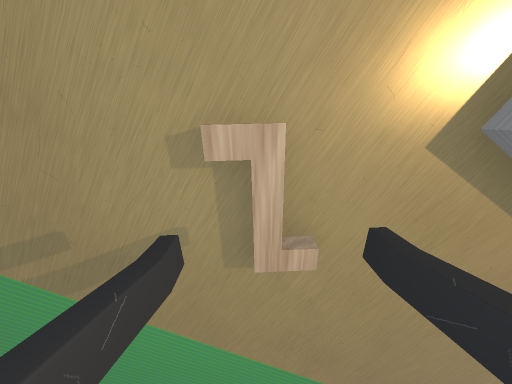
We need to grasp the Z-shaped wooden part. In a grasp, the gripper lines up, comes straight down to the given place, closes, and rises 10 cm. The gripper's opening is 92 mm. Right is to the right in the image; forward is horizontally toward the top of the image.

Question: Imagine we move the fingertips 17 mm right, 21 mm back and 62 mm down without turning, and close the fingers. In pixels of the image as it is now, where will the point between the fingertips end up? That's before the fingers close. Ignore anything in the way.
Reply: (284, 220)

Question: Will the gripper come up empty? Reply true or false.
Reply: false

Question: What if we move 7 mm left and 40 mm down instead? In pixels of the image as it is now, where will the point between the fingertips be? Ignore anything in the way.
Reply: (258, 209)

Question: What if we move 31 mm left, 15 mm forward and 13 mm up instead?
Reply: (203, 237)
